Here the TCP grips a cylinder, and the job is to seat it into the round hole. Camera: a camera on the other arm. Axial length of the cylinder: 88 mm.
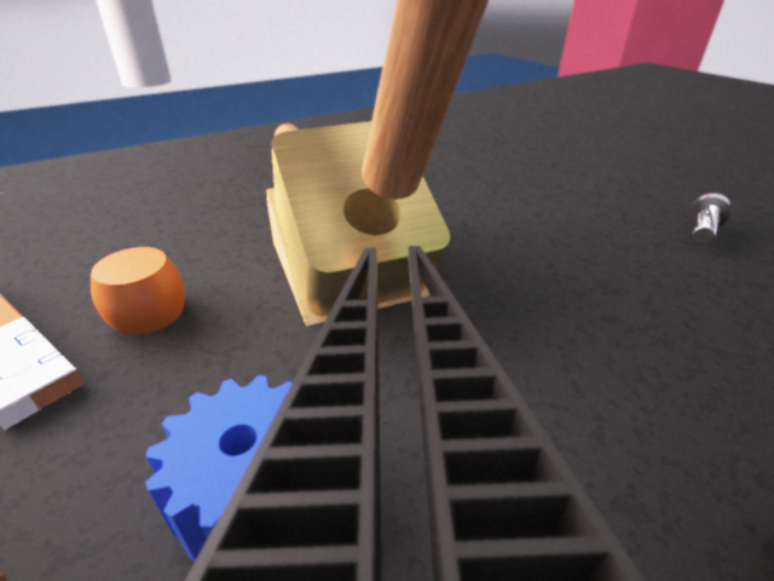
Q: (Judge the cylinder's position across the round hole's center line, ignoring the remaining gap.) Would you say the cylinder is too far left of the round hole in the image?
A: No
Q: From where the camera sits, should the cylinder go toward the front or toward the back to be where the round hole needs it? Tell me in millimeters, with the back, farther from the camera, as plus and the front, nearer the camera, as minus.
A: +1 mm
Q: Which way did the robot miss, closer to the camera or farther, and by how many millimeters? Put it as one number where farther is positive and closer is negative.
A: -1 mm
